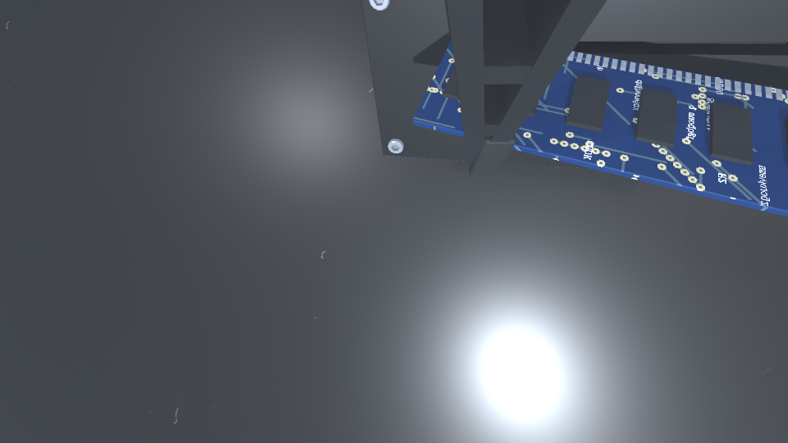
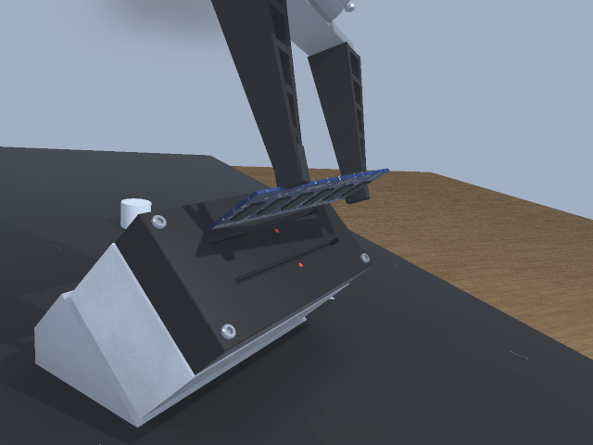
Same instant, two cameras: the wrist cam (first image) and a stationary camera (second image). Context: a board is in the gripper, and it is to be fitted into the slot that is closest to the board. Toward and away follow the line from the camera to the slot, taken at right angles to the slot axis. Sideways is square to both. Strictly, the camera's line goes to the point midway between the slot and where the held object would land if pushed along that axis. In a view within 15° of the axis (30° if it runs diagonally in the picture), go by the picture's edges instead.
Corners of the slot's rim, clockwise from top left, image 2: (208, 237), (315, 207), (318, 212), (212, 244)
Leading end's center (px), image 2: (283, 211)
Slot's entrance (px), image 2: (271, 223)
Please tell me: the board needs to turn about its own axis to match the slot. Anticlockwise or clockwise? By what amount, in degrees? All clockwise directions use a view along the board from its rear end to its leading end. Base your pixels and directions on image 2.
Anticlockwise, 5°
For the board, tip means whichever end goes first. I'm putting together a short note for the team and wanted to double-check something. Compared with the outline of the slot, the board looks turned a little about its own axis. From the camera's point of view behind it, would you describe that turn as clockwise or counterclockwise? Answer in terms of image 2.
Clockwise
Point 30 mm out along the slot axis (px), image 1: (643, 115)
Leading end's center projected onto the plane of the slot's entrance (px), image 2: (271, 222)
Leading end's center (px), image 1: (628, 63)
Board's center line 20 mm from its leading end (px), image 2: (310, 193)
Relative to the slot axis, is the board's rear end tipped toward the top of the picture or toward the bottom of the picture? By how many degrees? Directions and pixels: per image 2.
Down, 7°
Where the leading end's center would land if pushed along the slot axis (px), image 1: (622, 46)
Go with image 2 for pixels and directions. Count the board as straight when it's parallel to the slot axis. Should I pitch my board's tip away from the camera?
No.
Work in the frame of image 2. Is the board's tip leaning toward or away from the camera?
It's leaning away from the camera.
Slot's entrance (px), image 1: (620, 47)
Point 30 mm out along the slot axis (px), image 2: (313, 184)
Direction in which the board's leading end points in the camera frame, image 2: [-0.62, 0.38, 0.69]
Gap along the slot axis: 8.8 mm
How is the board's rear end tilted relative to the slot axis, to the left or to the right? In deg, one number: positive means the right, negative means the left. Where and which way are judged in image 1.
-14
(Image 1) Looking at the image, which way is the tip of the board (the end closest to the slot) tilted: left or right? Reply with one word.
right
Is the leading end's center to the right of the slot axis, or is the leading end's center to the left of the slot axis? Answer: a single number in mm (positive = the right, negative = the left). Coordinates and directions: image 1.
0.5
